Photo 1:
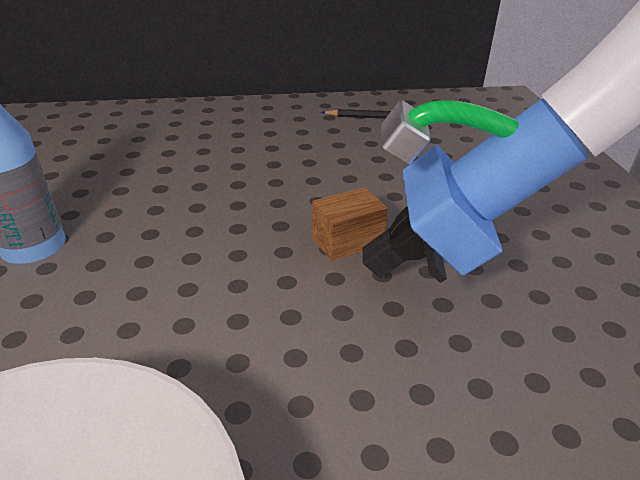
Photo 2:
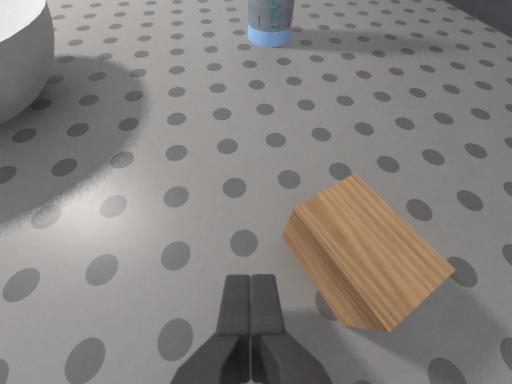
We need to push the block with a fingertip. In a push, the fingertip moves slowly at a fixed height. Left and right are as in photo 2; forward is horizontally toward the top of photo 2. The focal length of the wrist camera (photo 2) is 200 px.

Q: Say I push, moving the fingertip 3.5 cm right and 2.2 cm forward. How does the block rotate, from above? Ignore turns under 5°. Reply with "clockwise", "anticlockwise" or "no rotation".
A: clockwise

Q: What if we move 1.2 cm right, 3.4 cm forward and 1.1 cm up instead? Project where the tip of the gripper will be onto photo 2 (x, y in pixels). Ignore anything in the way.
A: (275, 215)
